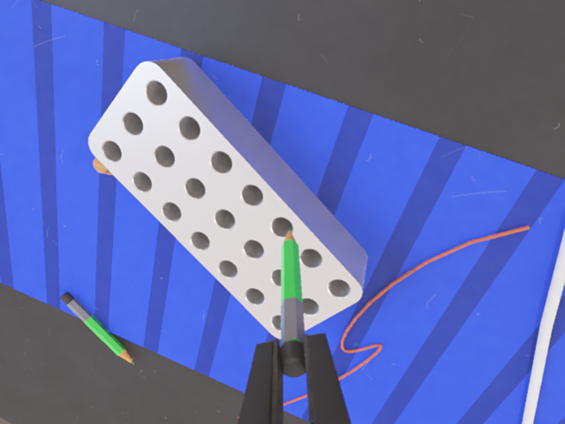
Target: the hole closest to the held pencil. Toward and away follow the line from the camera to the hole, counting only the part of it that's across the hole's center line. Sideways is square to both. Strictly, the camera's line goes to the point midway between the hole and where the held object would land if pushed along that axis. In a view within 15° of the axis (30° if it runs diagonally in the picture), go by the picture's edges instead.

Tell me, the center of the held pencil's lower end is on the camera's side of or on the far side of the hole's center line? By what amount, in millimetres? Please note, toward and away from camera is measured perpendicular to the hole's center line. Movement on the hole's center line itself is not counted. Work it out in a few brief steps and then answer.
Leading end at (289, 229), hole at (281, 227)
Gap along the axis ≈ 9.7 mm
Pushed straight in, it lands at (293, 221)
Its miss has a component of 11.1 px towards the camera
Scale that way ≈ 1.46 px/mm
Offset = 11.1 / 1.46 = 7.6 mm
Answer: 7.6 mm to the camera's side
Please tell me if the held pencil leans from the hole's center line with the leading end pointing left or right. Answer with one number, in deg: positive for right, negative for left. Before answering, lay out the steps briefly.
Leading end at (289, 229)
50 mm back along its center line: (291, 283)
If it were straight, that would be at (260, 280)
The difference has a component of 27.7 px right
At about 2.25 px/mm, that's 27.7 / 2.25 = 12.3 mm
Its tail end leans asin(12.3 / 50) = 14° that way, so its leading end points left
Answer: -14
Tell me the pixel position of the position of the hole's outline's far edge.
(277, 236)
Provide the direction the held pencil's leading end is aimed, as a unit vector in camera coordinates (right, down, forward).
[0.00, -0.44, 0.90]
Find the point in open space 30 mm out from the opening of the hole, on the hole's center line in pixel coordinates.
(266, 253)
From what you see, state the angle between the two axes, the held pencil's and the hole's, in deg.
16
